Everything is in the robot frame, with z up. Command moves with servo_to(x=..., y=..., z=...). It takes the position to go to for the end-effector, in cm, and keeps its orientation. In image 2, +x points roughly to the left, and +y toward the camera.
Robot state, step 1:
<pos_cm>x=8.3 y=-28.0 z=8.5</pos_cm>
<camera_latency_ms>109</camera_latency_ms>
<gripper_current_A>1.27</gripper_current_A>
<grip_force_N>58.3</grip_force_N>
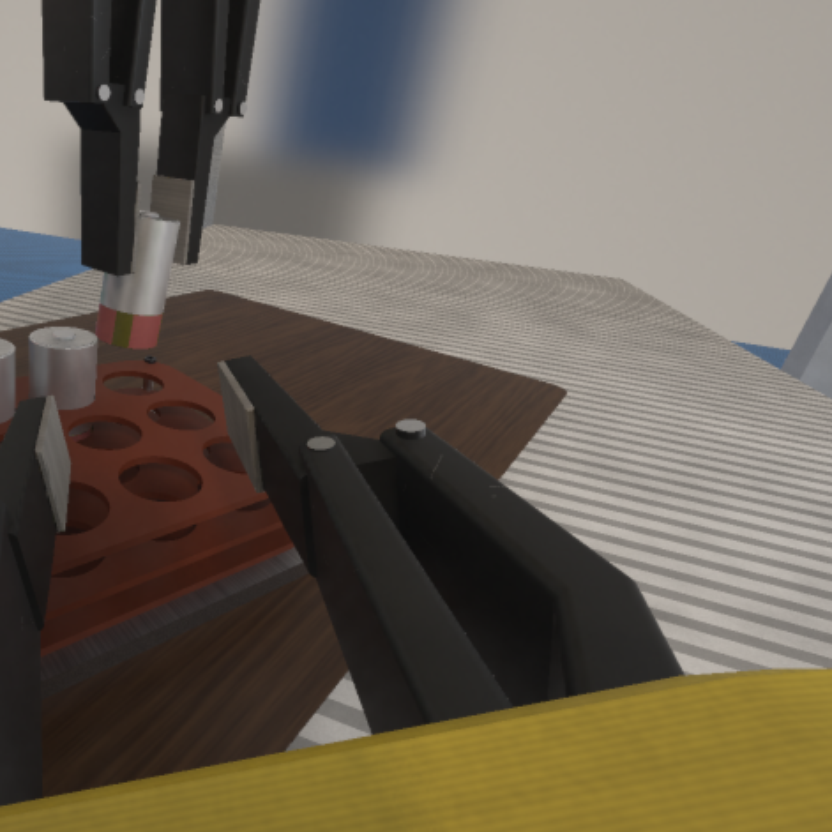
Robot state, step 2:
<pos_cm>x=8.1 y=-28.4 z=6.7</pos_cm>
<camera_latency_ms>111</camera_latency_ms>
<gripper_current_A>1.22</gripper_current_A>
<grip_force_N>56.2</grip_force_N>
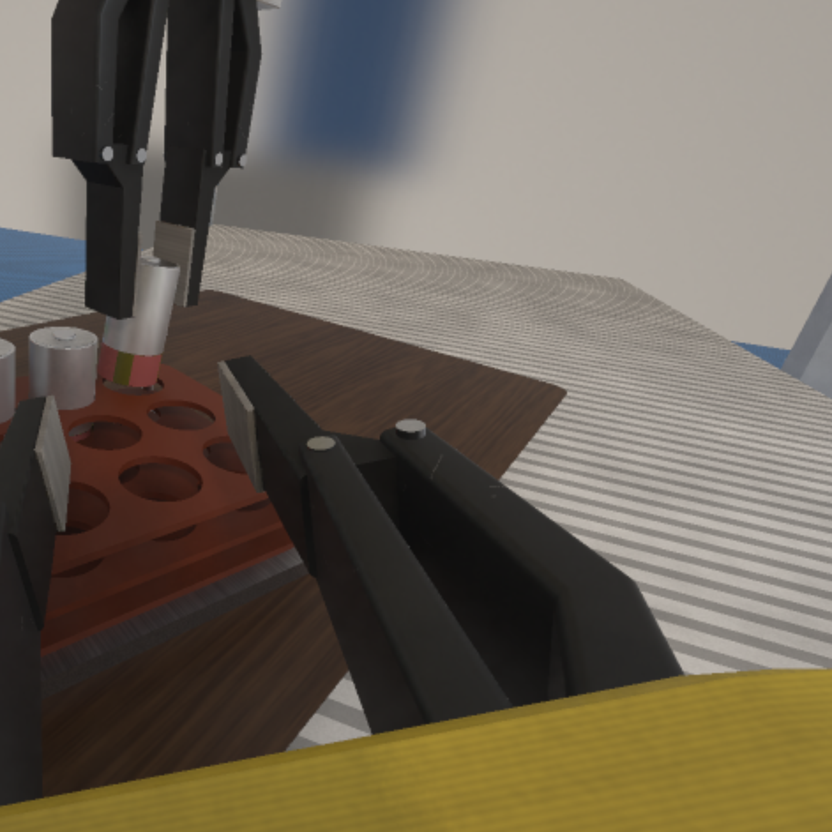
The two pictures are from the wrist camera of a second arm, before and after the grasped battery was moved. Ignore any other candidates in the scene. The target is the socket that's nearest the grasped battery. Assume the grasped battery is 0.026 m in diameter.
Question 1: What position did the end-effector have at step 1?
x=8.3 y=-28.0 z=8.5
